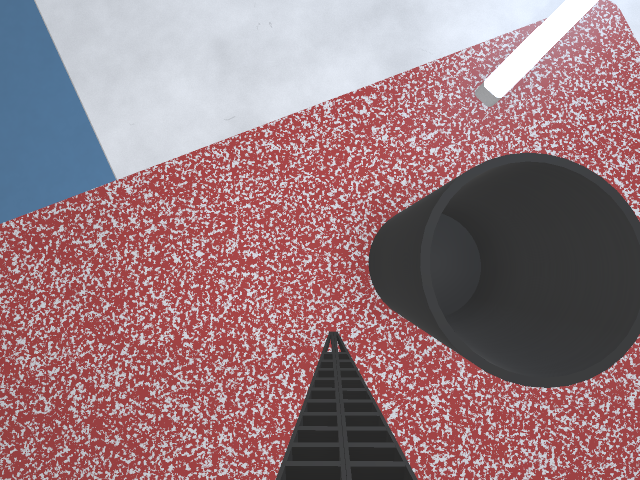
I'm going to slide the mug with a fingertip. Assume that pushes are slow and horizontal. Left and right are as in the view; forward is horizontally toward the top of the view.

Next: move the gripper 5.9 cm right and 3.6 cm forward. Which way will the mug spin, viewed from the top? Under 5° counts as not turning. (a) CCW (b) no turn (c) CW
b

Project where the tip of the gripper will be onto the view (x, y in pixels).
[417, 280]

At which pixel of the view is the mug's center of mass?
[464, 267]

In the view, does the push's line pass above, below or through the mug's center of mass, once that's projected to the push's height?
Through it

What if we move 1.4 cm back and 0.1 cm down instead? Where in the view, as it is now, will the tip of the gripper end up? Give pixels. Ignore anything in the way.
[333, 355]

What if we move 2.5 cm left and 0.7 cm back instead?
[297, 344]

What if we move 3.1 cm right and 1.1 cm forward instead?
[377, 317]
